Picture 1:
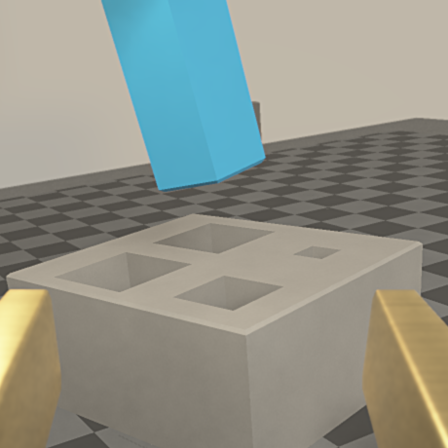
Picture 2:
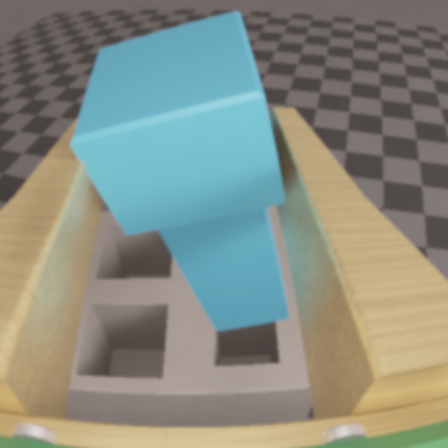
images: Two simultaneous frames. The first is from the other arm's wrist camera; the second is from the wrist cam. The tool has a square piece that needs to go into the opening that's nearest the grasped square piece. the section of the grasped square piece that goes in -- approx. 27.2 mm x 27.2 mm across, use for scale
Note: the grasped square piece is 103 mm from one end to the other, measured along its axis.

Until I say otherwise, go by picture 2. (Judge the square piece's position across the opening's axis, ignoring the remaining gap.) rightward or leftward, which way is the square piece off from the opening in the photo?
rightward
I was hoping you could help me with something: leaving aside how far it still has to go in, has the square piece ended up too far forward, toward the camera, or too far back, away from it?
forward
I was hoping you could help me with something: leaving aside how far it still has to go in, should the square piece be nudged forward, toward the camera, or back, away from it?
back
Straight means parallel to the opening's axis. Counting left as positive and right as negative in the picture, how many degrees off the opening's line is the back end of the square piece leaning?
10°
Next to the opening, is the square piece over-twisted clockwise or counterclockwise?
counterclockwise
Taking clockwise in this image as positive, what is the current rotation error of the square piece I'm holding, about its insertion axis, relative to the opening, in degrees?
-2°
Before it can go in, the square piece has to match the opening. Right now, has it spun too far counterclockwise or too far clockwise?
counterclockwise
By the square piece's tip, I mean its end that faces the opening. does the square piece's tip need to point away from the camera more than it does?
no
